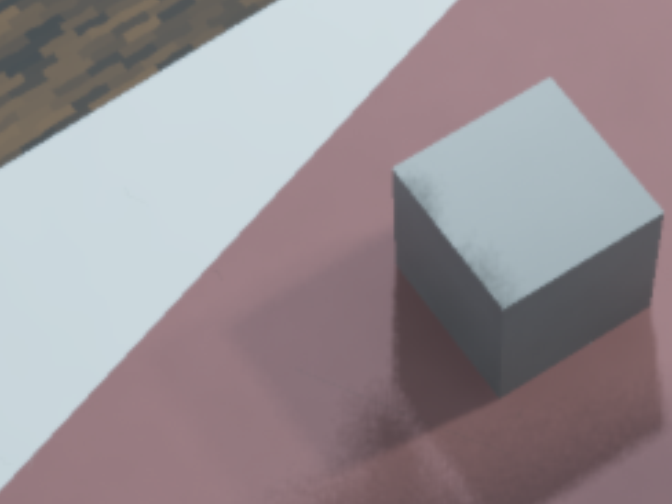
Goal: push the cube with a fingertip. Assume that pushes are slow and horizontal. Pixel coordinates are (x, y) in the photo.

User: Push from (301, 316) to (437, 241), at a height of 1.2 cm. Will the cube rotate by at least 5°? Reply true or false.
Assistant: true
